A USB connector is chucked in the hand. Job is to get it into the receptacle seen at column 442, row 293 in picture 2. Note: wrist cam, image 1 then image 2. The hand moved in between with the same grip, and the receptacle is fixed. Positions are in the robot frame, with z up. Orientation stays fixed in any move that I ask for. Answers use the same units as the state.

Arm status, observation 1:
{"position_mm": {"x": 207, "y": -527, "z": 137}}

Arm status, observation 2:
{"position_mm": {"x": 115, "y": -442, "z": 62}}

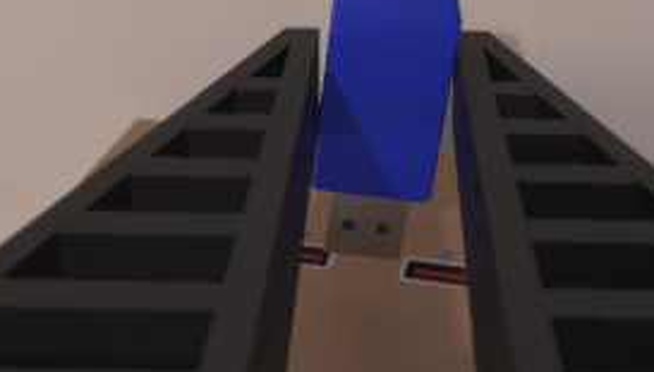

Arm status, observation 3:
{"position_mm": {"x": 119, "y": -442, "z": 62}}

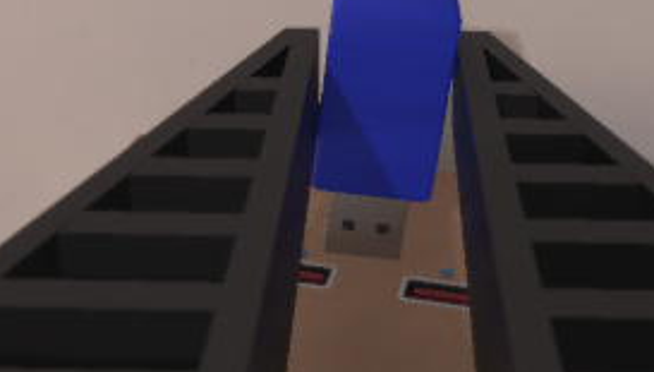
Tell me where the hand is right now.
{"x": 119, "y": -442, "z": 62}
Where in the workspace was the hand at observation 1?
{"x": 207, "y": -527, "z": 137}
